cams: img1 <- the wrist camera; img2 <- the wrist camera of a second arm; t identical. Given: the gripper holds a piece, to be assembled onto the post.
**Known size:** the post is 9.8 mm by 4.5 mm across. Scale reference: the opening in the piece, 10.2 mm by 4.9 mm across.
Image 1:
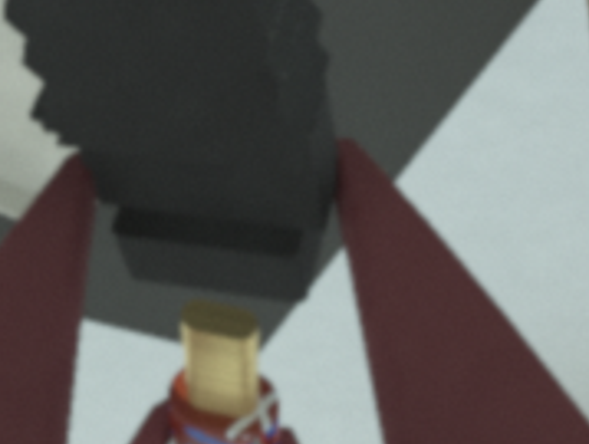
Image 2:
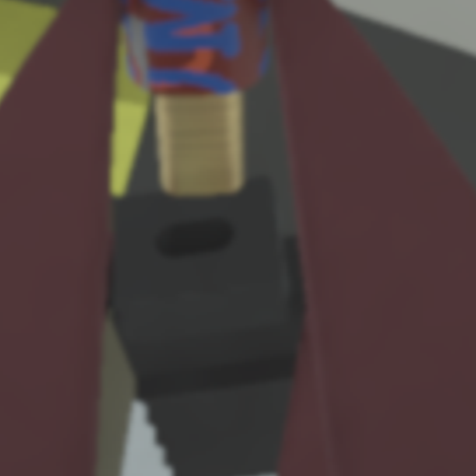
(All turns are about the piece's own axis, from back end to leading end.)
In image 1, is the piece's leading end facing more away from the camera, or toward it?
Away

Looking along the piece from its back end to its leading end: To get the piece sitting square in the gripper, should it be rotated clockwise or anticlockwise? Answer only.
Anticlockwise

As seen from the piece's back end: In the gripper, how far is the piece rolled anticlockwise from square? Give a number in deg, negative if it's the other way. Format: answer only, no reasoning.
-17
